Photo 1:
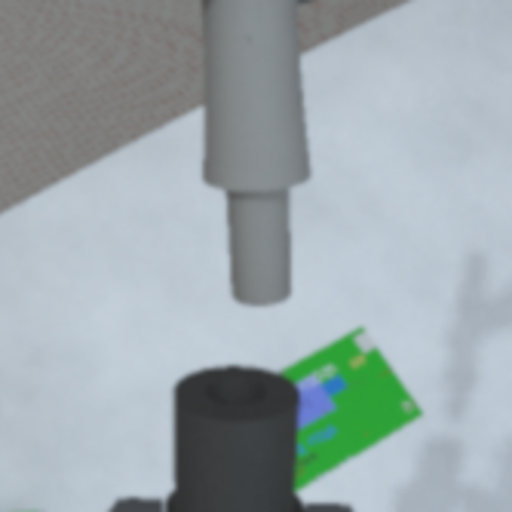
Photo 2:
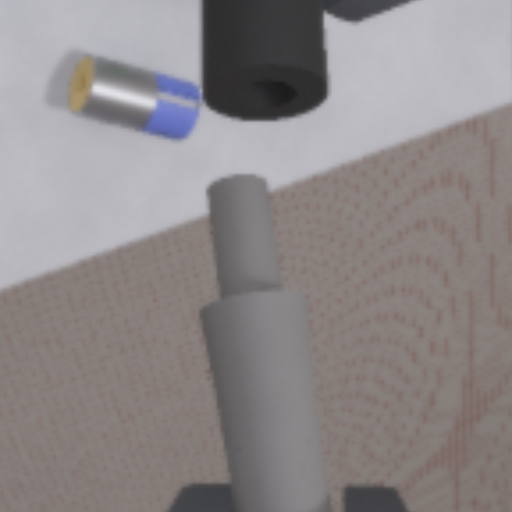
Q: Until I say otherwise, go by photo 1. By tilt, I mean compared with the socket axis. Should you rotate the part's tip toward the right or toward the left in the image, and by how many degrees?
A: Toward the left, 4°

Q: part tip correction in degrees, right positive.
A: -4

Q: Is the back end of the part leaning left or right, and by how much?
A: Left, 4°

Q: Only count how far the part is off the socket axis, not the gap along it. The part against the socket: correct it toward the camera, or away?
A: toward the camera

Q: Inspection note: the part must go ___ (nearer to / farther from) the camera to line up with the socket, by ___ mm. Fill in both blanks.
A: Nearer to, 3 mm

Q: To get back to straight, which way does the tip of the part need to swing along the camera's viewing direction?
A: Toward the camera

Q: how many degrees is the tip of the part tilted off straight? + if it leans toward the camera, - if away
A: -4°

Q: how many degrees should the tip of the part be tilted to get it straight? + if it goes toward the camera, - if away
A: +4°

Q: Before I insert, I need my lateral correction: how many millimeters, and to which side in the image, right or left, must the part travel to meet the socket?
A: 3 mm, left

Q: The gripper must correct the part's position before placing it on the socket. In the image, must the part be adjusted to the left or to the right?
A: To the left
